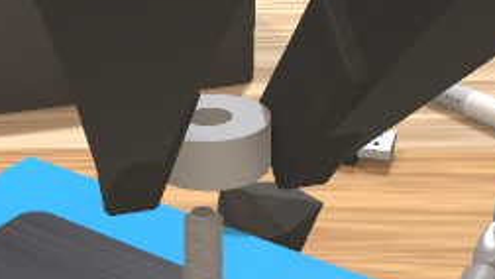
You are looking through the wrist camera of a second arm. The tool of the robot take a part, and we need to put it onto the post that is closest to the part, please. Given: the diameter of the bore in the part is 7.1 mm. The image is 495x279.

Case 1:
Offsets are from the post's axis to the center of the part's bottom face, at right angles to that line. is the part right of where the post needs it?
yes

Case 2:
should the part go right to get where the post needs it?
no

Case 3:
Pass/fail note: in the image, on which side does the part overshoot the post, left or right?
Right

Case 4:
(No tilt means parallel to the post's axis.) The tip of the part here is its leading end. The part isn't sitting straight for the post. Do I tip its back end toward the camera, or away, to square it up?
Toward

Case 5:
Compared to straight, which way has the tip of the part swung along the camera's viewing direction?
Toward the camera

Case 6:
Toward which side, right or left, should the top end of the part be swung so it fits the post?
right

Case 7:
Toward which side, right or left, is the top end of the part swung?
left
